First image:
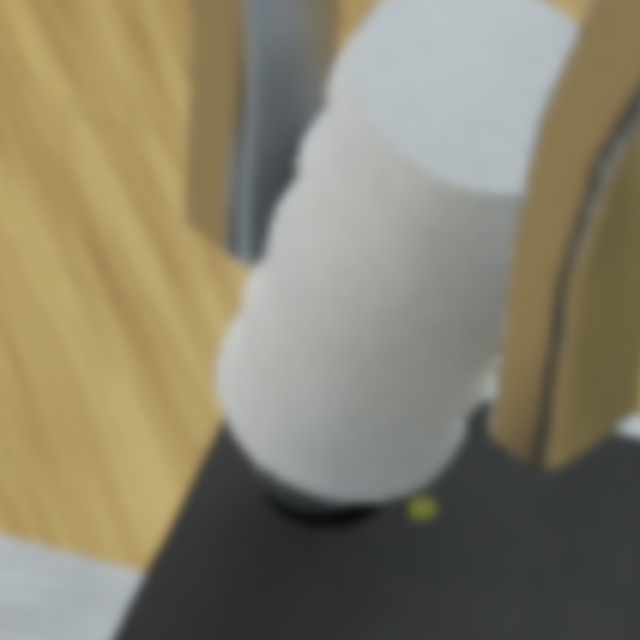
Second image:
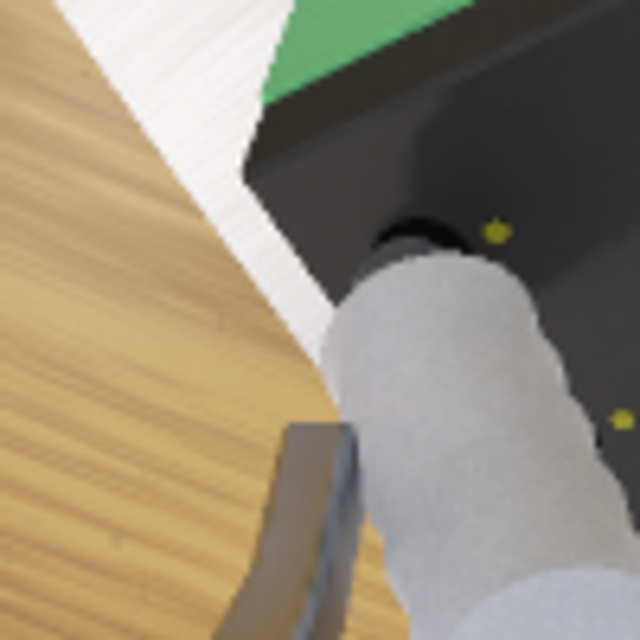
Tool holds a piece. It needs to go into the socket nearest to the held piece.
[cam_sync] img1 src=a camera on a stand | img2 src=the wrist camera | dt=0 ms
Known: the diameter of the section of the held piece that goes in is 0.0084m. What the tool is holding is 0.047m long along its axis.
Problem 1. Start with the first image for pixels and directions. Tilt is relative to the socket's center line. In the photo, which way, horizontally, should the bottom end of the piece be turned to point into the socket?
Right
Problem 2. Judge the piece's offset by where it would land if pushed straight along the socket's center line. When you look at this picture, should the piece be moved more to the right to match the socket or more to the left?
right
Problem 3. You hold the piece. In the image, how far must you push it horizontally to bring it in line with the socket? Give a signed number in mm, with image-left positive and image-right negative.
-1.5 mm
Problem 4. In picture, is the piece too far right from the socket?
No
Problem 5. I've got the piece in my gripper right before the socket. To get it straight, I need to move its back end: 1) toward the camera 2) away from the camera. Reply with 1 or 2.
2
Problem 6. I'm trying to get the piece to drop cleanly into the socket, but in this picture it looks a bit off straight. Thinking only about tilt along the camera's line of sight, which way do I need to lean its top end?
Away from the camera
